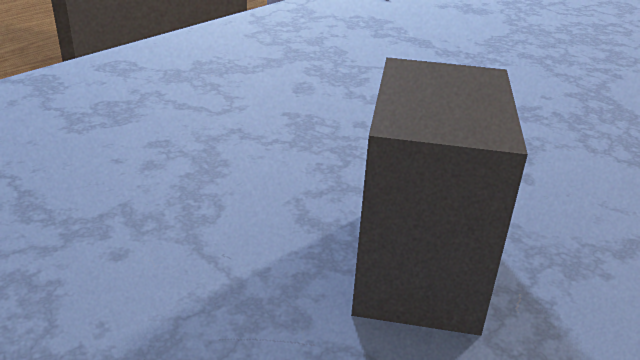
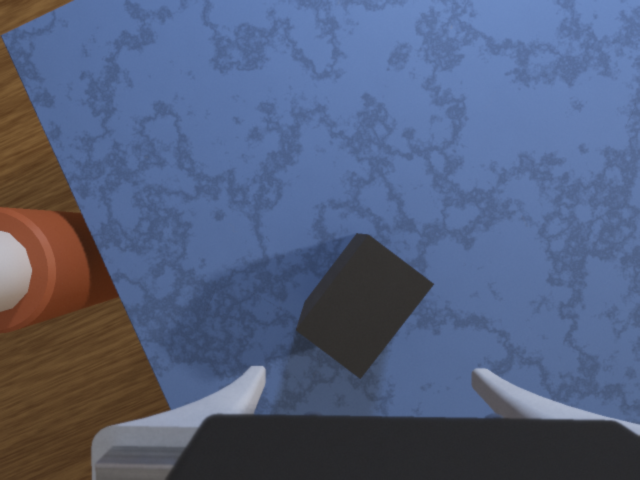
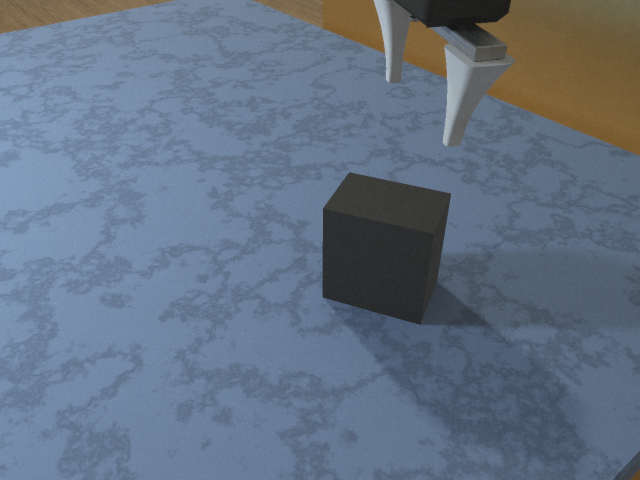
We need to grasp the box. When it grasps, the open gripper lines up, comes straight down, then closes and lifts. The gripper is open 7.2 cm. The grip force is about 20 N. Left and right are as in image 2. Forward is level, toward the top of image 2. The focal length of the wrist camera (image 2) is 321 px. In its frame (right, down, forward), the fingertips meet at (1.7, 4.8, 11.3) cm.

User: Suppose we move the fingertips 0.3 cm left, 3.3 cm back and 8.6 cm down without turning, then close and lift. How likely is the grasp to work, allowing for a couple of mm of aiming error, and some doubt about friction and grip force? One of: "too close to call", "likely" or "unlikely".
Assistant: unlikely

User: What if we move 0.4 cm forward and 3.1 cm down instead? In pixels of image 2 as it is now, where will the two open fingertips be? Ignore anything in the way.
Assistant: (278, 336) and (440, 338)

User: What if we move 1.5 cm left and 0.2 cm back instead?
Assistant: (222, 381) and (427, 384)
